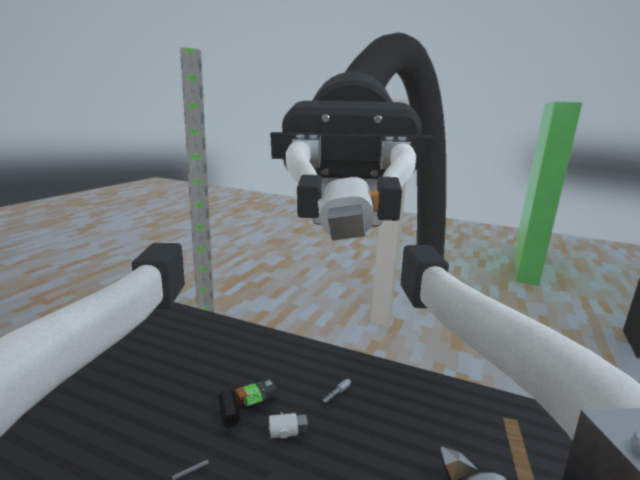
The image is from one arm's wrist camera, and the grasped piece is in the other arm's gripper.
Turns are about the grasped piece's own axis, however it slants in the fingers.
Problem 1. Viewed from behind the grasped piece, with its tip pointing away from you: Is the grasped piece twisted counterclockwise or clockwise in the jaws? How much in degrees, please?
clockwise, 10°
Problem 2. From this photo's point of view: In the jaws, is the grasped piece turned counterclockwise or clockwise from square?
counterclockwise
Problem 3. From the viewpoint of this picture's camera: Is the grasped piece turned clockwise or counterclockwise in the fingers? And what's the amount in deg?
counterclockwise, 10°
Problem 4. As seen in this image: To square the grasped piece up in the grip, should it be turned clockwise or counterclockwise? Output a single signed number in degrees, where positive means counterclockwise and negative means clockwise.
-10
